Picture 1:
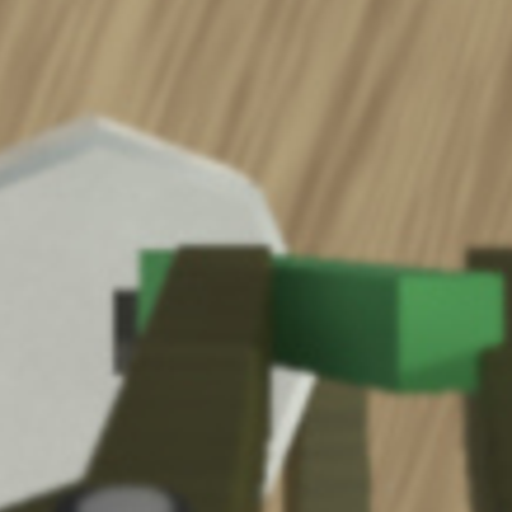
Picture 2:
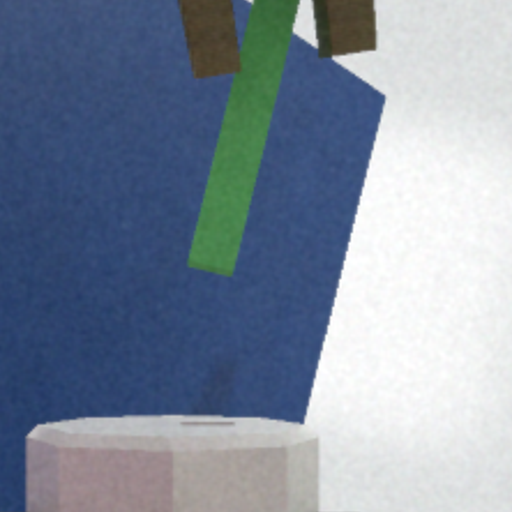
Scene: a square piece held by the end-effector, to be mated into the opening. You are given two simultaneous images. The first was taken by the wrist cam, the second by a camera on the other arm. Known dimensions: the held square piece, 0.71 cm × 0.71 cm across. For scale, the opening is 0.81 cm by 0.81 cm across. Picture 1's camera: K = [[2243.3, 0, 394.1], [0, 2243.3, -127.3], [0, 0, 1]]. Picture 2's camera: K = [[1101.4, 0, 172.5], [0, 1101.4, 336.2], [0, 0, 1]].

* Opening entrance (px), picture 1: x=156, y=331
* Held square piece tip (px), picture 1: x=179, y=291
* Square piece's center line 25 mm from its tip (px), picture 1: x=285, y=308
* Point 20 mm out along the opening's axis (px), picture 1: x=170, y=365
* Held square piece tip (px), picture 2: x=210, y=268
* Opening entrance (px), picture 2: x=207, y=423
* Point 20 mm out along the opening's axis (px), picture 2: x=207, y=288
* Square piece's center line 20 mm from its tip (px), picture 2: x=240, y=144
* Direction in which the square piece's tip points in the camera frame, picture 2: [-0.24, 0.97, -0.07]
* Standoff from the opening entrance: 23.4 mm
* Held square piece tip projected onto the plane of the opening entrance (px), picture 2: x=210, y=420
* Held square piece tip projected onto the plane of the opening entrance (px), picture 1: x=162, y=259
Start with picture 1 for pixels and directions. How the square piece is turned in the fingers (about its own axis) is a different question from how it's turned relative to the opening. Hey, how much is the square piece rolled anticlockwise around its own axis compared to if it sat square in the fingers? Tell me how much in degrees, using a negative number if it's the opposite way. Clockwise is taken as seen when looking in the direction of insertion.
1.3
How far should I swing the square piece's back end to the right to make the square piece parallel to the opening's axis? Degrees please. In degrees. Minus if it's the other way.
-13.9
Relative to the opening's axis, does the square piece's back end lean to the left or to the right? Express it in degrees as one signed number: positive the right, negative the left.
13.9
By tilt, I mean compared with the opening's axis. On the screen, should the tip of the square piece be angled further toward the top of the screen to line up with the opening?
Yes
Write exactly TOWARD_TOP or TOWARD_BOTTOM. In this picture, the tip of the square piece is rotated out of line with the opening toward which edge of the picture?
TOWARD_BOTTOM
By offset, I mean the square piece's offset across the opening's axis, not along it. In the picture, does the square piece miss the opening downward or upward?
It misses upward in the picture.
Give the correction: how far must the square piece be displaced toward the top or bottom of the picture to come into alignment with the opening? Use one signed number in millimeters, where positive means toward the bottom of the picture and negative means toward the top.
+6.6 mm
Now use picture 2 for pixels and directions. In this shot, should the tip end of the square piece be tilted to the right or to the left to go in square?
It should be tilted to the right.
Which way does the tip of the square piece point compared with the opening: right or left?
Left
